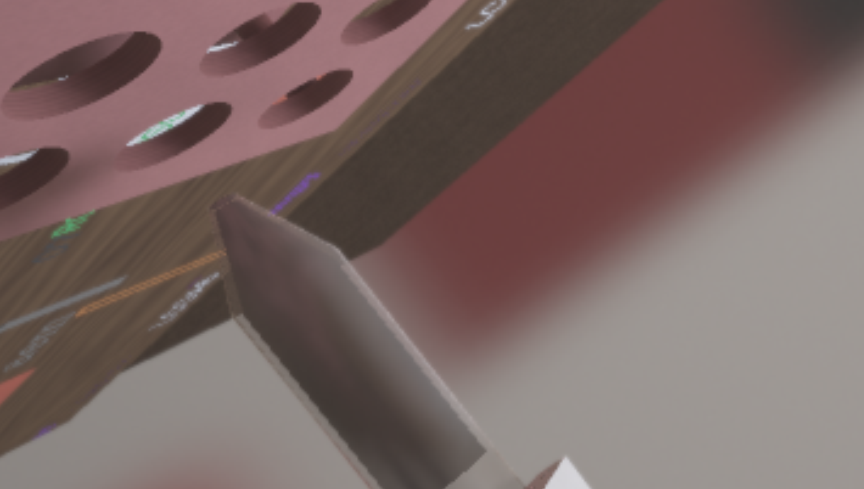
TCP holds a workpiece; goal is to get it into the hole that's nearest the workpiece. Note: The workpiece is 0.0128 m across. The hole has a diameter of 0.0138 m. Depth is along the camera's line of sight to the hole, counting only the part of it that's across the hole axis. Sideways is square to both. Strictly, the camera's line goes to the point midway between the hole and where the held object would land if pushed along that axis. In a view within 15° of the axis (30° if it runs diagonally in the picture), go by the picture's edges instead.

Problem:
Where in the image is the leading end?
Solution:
(222, 201)

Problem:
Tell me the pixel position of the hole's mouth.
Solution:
(174, 136)

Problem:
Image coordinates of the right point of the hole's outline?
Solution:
(231, 106)

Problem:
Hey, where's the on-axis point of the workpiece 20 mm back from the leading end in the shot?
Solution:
(332, 340)

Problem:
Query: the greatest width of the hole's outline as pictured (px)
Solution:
133

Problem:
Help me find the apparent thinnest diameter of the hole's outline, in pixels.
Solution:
37

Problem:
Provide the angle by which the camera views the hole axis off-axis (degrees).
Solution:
73

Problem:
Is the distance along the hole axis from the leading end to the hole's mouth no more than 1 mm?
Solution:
no

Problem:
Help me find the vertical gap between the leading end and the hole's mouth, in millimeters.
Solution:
10.9

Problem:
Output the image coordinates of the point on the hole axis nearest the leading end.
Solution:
(232, 209)

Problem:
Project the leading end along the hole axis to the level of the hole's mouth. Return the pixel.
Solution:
(161, 125)

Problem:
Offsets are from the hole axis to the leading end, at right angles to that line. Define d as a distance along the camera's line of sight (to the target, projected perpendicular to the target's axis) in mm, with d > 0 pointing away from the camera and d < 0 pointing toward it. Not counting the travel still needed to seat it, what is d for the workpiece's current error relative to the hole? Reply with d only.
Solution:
-5.8

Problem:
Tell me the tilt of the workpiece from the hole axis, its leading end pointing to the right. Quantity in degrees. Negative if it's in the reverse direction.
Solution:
0
